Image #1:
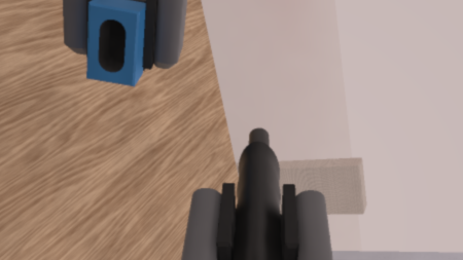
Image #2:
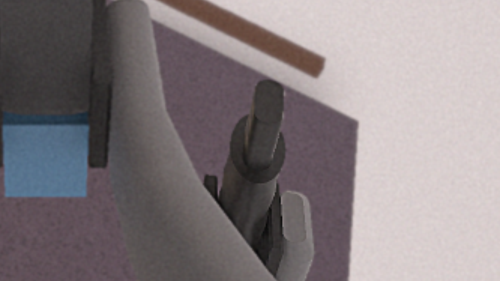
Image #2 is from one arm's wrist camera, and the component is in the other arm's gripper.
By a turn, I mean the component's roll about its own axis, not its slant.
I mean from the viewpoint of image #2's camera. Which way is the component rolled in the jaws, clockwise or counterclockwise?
clockwise
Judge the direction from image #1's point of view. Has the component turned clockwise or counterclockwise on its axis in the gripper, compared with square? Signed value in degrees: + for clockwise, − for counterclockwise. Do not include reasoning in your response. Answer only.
-4.5
